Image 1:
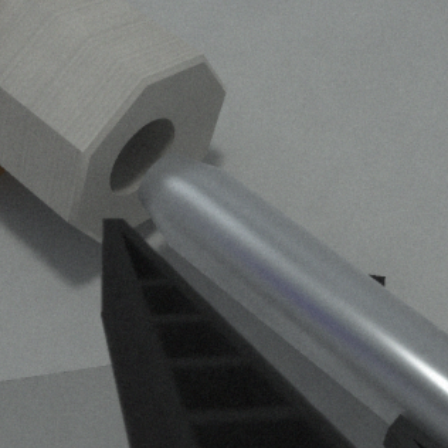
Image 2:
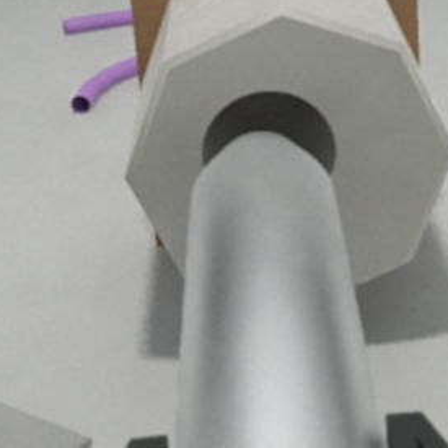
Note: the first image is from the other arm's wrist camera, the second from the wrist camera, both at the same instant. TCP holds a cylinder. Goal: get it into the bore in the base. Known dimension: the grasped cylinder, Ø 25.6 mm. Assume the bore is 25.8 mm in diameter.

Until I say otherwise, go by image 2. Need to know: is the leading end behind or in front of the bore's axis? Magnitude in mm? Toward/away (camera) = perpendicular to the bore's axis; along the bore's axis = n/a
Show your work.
Image 2: leading end at (261, 174), bore at (269, 154)
Image 1: leading end at (159, 178), bore at (142, 157)
Let g be the gap along the axis, d the offset away from image 2's camera, and s the offset to the right in image 2
s ≈ -1.8 mm
In image 2 it looks 3.5 mm out along the axis: 0.38 g + 0.92 d + 0.01 s = 3.5
In image 1 it looks 7.1 mm out along the axis: 0.89 g + 0.41 d + 0.19 s = 7.1
Solving: g = 8.2 mm, d = 0.5 mm
So: behind, 0.5 mm
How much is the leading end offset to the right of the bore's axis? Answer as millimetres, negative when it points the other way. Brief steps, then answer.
Leading end at (261, 174), bore at (269, 154)
Gap along the axis ≈ 8.1 mm
Pushed straight in, it lands at (260, 157)
Its miss has a component of 9.4 px to the left
Scale that way ≈ 5.24 px/mm
Offset = 9.4 / 5.24 = 1.8 mm
So: -1.8
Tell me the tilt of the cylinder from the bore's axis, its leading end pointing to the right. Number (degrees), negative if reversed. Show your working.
Leading end at (261, 174)
50 mm back along its center line: (269, 307)
If it were straight, that would be at (269, 307)
The difference has a component of 0.0 px to the right
At about 6.77 px/mm, that's 0.0 / 6.77 = 0.0 mm
Its rear end leans asin(0.0 / 50) = 0° that way
So: 0
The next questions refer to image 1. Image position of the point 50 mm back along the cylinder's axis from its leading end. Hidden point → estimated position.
(299, 286)
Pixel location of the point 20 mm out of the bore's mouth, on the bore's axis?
(194, 197)
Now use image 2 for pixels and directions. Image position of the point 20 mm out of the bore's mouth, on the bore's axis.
(272, 197)
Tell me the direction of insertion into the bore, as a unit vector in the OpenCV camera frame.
[-0.09, -0.31, 0.95]
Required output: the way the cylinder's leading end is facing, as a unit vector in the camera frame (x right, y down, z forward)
[-0.09, -0.31, 0.95]
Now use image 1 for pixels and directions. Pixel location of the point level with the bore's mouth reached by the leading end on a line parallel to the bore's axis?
(138, 162)
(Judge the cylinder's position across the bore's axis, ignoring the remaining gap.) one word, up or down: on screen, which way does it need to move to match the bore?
up
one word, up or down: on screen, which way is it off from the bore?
down
